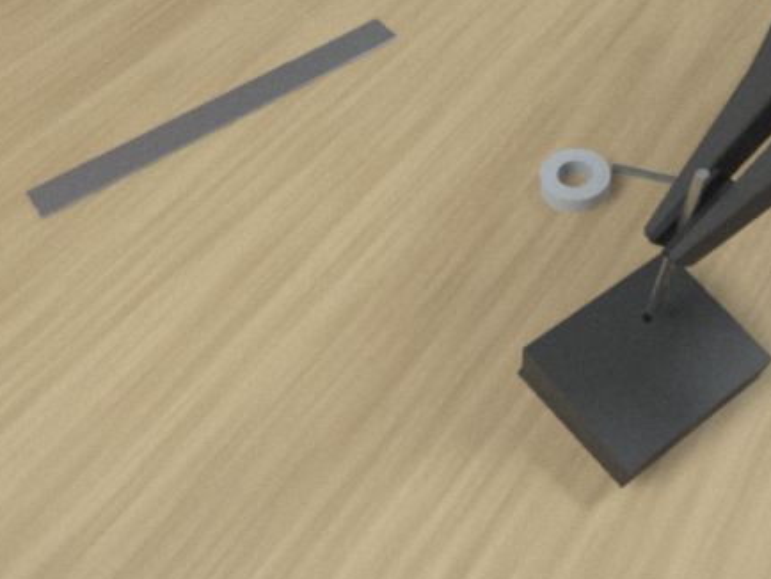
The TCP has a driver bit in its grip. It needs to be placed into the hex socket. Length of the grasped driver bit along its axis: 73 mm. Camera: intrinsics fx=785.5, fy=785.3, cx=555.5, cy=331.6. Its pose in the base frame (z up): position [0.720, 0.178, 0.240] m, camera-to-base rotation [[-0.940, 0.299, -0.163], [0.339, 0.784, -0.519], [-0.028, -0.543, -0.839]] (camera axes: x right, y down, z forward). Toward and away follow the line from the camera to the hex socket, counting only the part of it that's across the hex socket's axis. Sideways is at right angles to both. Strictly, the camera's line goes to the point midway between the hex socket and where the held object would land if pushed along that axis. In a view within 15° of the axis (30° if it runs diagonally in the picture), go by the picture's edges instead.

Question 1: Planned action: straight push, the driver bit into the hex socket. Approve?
Yes. It's lined up and straight, so guide it straight in.
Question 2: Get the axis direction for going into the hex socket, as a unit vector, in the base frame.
[0.05, -0.14, -0.99]
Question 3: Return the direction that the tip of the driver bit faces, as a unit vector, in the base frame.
[0.05, -0.14, -0.99]
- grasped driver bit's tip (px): [651, 311]
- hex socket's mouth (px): [647, 318]
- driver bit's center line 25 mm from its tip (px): [665, 272]
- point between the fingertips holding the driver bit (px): [665, 251]
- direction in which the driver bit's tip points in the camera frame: [-0.07, 0.44, 0.89]
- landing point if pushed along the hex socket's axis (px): [648, 318]
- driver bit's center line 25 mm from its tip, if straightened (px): [665, 272]
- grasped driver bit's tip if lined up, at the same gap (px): [650, 310]
